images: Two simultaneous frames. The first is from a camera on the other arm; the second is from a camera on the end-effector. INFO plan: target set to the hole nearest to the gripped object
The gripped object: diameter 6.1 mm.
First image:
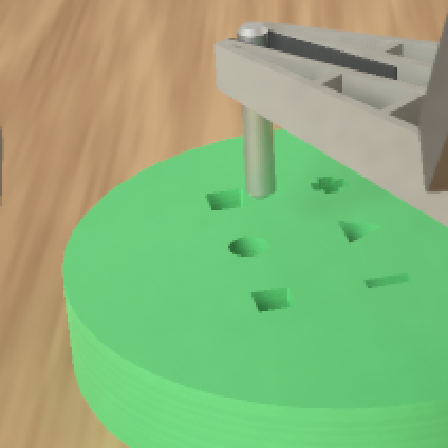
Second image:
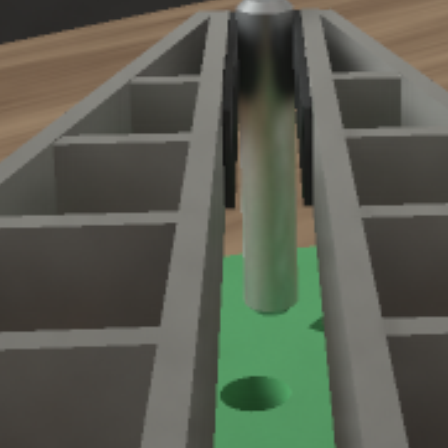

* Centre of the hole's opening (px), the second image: x=255, y=393

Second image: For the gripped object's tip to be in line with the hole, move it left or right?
Left
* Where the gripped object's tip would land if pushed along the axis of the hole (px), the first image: x=263, y=245

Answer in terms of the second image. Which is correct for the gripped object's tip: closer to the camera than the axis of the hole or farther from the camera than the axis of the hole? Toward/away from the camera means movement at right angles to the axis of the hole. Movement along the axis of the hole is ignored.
Closer

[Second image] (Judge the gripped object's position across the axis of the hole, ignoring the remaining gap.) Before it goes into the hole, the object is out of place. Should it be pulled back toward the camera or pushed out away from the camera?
Pushed out
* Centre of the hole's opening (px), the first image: x=248, y=246
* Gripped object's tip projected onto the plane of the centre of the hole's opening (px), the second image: x=273, y=402
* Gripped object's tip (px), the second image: x=271, y=307
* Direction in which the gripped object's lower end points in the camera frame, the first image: [0.03, 0.90, 0.44]
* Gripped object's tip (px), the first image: x=260, y=193
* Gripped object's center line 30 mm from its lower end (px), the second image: x=265, y=52
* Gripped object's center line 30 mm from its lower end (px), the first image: x=253, y=54
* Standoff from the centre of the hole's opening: 0.0119 m
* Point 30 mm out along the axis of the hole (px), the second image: x=249, y=150
